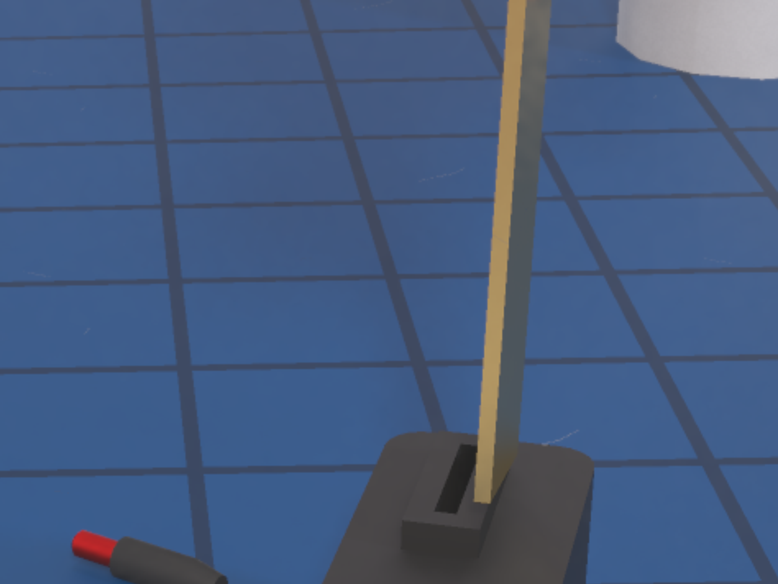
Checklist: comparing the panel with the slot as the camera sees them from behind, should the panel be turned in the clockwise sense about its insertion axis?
No
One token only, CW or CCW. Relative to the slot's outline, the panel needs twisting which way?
CCW
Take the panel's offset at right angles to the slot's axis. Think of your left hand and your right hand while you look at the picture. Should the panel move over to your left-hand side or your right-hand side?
It should move over to the left-hand side.
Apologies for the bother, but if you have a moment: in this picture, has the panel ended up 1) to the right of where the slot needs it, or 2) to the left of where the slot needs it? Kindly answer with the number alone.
1
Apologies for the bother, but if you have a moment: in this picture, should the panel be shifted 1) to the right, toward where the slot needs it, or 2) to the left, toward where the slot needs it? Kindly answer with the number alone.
2
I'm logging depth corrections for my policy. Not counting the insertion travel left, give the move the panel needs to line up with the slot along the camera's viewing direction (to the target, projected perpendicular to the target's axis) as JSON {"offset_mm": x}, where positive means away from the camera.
{"offset_mm": 6.4}
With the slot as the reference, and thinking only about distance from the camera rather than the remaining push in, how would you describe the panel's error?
Closer to the camera than the target
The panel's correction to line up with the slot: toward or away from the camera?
Away
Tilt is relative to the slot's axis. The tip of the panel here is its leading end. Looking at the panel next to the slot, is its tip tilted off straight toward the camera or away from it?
Its tip is tilted off toward the camera.
